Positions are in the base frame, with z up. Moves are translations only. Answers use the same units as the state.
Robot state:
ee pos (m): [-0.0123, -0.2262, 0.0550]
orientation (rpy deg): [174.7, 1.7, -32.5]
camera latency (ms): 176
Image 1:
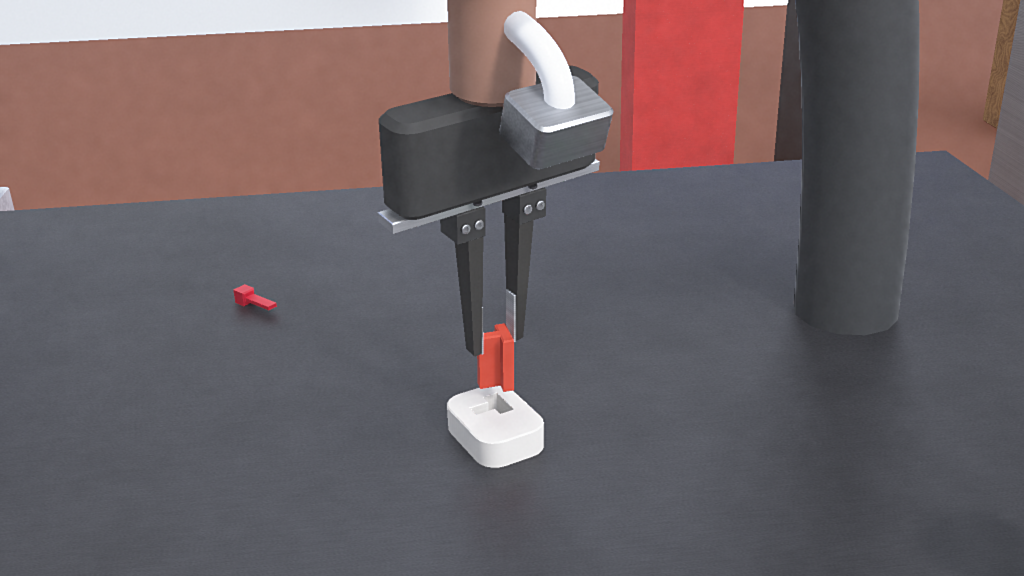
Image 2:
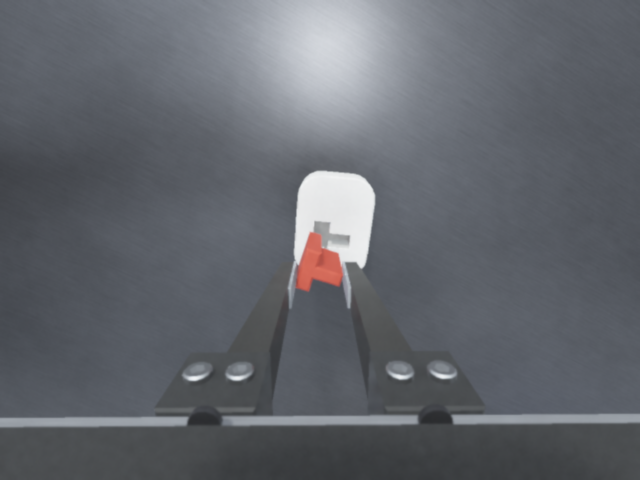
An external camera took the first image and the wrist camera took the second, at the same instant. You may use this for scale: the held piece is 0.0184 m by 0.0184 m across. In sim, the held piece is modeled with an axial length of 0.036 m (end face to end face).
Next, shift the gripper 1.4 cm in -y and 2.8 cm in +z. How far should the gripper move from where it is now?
[0.0000, -0.0140, 0.0280]
